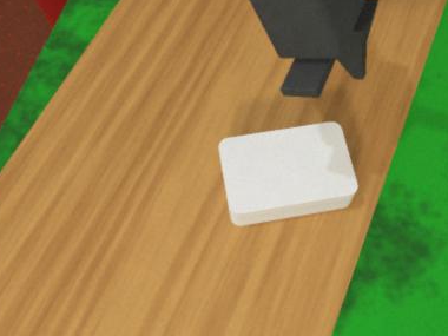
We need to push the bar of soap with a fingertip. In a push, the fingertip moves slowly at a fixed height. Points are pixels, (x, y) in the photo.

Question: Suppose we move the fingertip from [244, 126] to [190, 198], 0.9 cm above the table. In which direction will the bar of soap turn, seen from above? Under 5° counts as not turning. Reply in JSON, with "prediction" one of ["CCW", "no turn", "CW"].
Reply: {"prediction": "CCW"}
